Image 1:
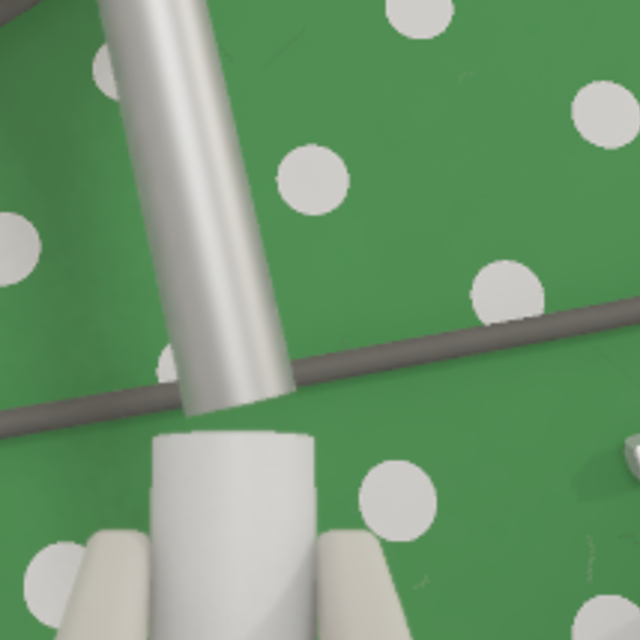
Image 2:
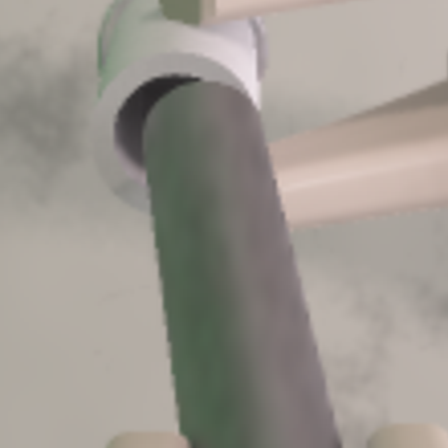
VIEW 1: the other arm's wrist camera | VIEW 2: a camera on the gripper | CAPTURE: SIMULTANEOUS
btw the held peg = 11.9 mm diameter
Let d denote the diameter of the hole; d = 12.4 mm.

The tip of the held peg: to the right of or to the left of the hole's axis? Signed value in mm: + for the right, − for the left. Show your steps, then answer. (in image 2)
Tip at (202, 135), hole at (175, 135)
Gap along the axis ≈ 3.3 mm
Pushed straight in, it lands at (203, 126)
Its miss has a component of 26.8 px to the right
Scale that way ≈ 9.99 px/mm
Offset = 26.8 / 9.99 = 2.7 mm
Answer: +2.7
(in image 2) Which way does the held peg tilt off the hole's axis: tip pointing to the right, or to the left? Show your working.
Tip at (202, 135)
30 mm back along its center line: (235, 312)
If it were straight, that would be at (198, 239)
The difference has a component of 42.0 px to the right
At about 11.91 px/mm, that's 42.0 / 11.91 = 3.5 mm
Its tail end leans asin(3.5 / 30) = 7° that way, so its tip points to the left
Answer: left
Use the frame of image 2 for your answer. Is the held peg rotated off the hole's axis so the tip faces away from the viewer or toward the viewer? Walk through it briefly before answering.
Tip at (202, 135)
30 mm back along its center line: (235, 312)
If it were straight, that would be at (198, 239)
The difference has a component of 75.0 px away from the viewer
At about 11.66 px/mm, that's 75.0 / 11.66 = 6.4 mm
Its tail end leans asin(6.4 / 30) = 12° that way, so its tip points toward the viewer
Answer: toward
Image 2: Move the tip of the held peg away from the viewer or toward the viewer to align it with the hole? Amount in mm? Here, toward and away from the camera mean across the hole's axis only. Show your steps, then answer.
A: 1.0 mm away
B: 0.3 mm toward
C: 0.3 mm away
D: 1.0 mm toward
Image 2: tip at (202, 135), hole at (175, 135)
Image 1: tip at (241, 403), hole at (233, 438)
Let g be the gap along the axis, d the offset away from image 2's camera, and s the offset to the right in image 2
s ≈ 2.7 mm
In image 2 it looks -0.1 mm out along the axis: 0.28 g + 0.96 d - 0.02 s = -0.1
In image 1 it looks 3.5 mm out along the axis: 1.0 g - 0.01 d + 0.07 s = 3.5
Solving: g = 3.3 mm, d = -1.0 mm
Answer: A
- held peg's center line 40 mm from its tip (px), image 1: (160, 41)
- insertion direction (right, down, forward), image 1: [0.00, 0.93, -0.36]
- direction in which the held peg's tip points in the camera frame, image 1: [0.22, 0.94, -0.25]
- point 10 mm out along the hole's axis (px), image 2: (173, 165)
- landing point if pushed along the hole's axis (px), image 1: (241, 436)
